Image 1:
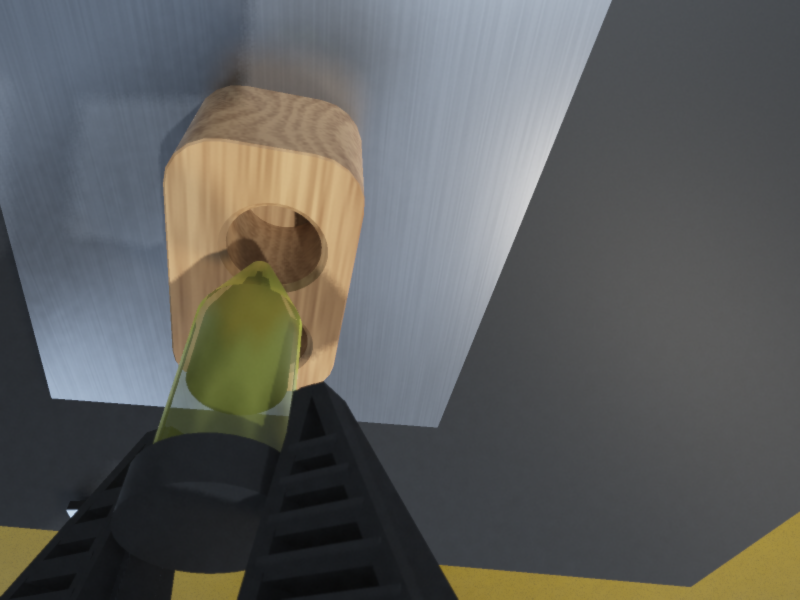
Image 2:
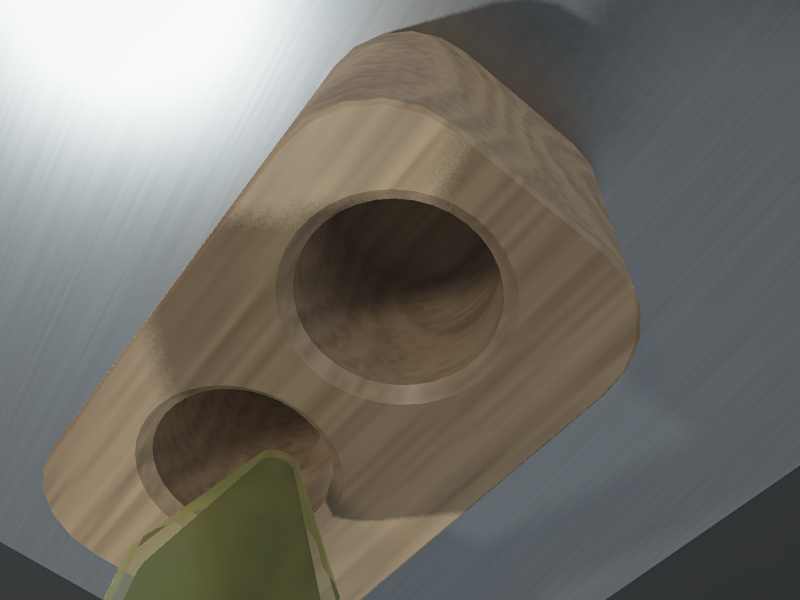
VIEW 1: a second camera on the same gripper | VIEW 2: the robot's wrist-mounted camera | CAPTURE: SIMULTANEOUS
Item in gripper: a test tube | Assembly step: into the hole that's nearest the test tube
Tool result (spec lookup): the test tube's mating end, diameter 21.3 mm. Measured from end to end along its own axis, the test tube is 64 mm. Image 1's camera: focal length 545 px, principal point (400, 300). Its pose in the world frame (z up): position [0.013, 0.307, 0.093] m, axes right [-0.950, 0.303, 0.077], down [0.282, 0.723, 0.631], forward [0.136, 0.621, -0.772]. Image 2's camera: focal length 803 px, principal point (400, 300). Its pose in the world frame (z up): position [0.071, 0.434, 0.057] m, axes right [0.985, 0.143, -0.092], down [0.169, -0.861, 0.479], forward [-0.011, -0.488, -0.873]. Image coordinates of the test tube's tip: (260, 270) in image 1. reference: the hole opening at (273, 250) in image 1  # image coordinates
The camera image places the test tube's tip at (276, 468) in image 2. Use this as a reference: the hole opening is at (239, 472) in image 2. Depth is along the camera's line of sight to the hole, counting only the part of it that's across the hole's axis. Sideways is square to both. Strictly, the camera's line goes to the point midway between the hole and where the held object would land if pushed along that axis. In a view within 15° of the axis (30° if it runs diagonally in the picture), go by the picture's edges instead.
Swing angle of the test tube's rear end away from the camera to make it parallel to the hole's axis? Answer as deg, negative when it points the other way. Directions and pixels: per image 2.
0.0

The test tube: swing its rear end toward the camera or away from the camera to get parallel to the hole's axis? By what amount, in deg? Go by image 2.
0.0 degrees

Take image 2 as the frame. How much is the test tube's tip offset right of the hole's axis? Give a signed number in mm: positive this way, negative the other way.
3.9

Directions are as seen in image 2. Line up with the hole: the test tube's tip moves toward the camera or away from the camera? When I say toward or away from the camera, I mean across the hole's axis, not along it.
away

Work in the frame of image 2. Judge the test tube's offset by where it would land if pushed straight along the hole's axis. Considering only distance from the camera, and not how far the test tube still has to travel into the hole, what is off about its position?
It is too close to the camera
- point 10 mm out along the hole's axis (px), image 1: (269, 276)
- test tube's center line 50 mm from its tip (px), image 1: (223, 451)
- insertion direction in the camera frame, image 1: [-0.08, -0.63, 0.77]
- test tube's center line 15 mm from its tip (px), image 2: (241, 569)
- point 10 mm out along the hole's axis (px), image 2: (214, 535)
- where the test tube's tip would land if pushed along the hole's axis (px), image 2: (279, 459)
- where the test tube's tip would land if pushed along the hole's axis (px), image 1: (261, 266)

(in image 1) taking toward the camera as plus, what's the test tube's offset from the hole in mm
-5.1 mm

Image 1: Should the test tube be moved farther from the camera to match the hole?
No

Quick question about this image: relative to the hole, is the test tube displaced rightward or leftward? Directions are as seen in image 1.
It's displaced leftward.

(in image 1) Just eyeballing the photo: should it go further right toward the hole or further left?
It should go further right.
